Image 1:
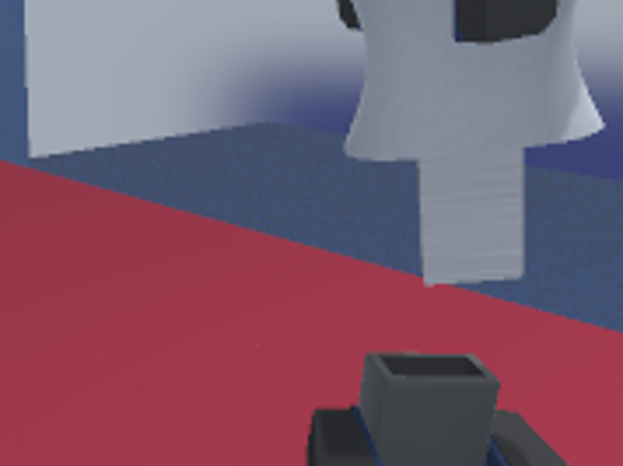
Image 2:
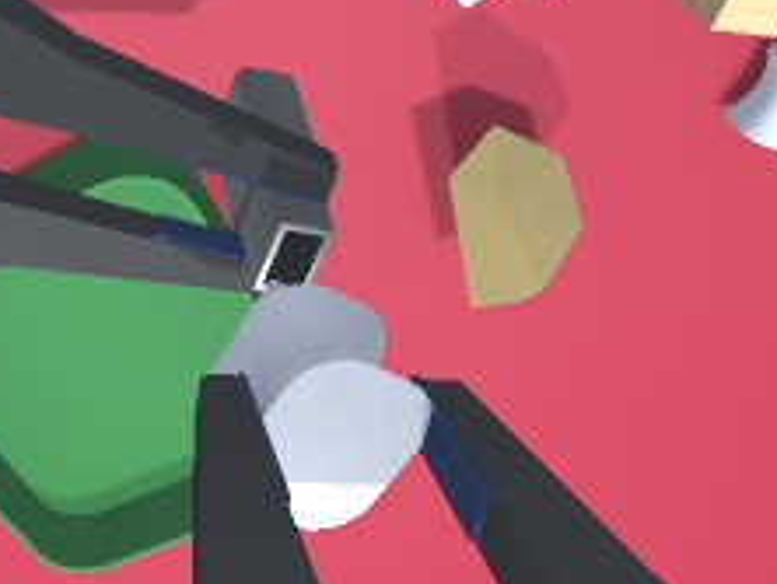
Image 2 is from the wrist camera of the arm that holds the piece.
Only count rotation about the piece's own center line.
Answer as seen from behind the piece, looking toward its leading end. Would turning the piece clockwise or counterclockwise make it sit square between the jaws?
Counterclockwise
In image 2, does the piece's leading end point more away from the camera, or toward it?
Away
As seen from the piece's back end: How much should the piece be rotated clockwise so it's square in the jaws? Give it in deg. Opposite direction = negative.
-24
